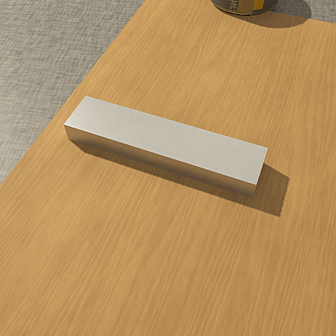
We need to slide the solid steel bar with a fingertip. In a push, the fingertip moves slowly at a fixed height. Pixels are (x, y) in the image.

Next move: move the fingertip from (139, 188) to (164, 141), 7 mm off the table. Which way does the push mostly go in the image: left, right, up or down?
up

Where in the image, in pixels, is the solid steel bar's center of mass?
(162, 143)

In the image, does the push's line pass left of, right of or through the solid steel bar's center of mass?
Through it

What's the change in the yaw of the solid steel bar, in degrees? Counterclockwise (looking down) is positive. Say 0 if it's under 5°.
0
